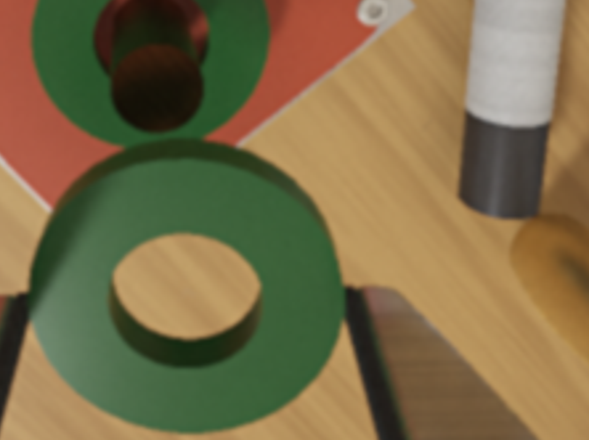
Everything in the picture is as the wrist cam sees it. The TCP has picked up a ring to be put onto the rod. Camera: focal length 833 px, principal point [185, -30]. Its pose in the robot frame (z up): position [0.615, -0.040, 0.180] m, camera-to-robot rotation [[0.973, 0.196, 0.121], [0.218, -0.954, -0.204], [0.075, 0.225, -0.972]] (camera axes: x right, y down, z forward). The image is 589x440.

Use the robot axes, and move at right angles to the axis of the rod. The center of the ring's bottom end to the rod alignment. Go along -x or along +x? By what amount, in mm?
-x, 9 mm

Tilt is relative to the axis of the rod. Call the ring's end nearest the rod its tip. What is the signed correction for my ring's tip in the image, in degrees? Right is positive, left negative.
-6.8°

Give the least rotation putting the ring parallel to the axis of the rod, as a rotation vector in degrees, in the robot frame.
[-3, 6, 0]

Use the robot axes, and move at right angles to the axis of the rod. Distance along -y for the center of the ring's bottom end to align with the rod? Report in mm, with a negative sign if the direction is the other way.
-25

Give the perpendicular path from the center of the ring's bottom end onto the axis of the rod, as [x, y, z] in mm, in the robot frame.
[-9.5, 24.5, 0.0]

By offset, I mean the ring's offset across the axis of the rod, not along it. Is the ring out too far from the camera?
Yes

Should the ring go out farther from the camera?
No

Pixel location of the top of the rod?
[157, 89]

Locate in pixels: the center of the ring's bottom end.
[186, 274]

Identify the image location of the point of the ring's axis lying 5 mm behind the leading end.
[185, 294]

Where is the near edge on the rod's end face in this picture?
[151, 44]

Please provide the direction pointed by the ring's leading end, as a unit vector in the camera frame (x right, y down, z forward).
[0.04, -0.26, 0.97]

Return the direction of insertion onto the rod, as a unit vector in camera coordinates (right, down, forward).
[-0.08, -0.22, 0.97]

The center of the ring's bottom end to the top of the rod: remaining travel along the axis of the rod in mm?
14 mm

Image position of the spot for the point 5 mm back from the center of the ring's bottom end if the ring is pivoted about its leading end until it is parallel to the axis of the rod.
[189, 293]

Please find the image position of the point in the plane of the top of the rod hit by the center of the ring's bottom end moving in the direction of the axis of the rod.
[180, 229]
